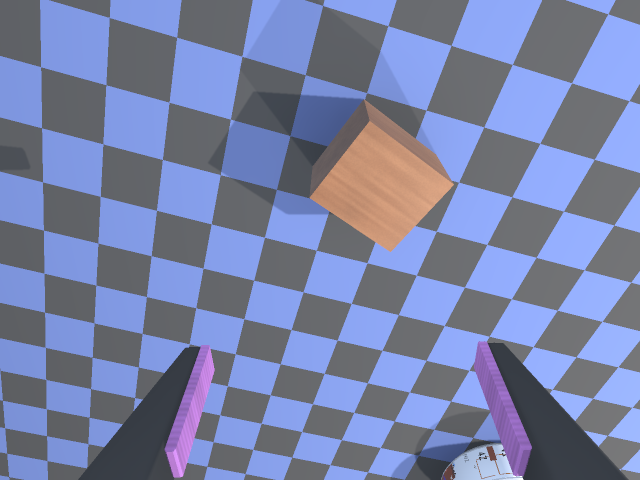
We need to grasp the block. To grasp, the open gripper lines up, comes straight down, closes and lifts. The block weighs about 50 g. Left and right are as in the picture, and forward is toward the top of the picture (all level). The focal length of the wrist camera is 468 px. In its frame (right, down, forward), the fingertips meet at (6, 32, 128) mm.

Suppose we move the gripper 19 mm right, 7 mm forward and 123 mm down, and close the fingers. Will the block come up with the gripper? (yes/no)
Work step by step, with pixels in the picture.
Open fingertips: (304, 172) and (450, 168)
Their height above the table: 14 mm
Way in: clear.
The fingers overlap it by 26 mm from their tips.
Width at the pads: 63 mm
Once gripped, the pads press on it head-on.
Weight: about 50 g
Center of mass: (377, 174), 1 mm horizontally from the middle of where it's gripped
The pads can hold that.
Answer: yes

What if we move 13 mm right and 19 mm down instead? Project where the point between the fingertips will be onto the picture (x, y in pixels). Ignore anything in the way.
(382, 312)

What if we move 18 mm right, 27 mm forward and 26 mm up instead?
(441, 346)

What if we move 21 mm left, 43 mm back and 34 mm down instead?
(283, 375)

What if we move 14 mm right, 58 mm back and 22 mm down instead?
(375, 430)
